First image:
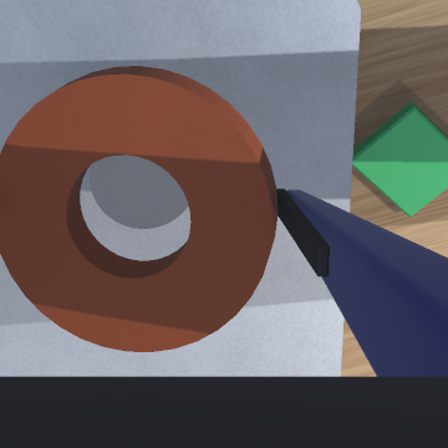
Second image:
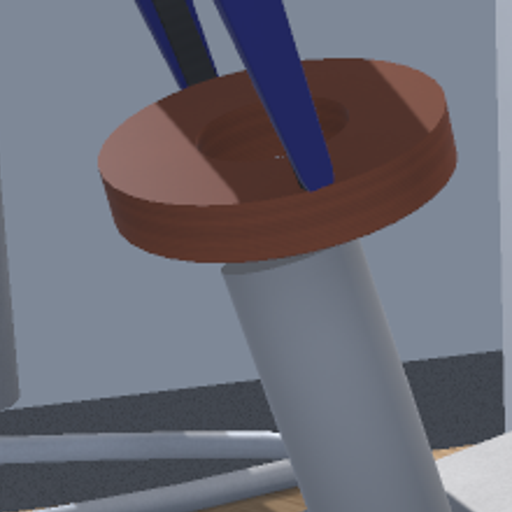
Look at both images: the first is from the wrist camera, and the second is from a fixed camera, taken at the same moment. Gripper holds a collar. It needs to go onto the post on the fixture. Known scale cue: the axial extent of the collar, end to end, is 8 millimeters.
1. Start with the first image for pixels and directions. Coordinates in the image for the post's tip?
(143, 176)
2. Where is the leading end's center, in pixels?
(138, 202)
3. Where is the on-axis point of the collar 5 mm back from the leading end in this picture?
(132, 211)
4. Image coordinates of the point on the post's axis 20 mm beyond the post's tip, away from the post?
(144, 205)
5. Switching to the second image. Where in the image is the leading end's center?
(286, 185)
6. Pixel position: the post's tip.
(288, 249)
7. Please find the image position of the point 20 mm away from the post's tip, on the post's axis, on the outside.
(239, 110)
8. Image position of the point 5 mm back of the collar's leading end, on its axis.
(278, 152)
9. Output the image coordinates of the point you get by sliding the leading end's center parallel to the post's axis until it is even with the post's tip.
(307, 244)
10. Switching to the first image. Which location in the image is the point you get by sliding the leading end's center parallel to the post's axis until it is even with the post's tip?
(138, 190)
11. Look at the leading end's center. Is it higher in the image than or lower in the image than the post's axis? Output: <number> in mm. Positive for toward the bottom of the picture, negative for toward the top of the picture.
2.6
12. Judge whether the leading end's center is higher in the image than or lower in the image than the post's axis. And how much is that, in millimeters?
Lower, 2.6 mm
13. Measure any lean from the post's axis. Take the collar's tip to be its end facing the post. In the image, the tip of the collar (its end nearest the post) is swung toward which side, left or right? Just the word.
right
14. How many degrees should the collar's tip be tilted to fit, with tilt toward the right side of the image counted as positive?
-13°
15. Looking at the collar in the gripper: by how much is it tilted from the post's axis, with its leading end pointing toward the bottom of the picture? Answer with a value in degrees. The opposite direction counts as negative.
-2
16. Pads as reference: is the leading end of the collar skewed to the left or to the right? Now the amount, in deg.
Right, 13 degrees
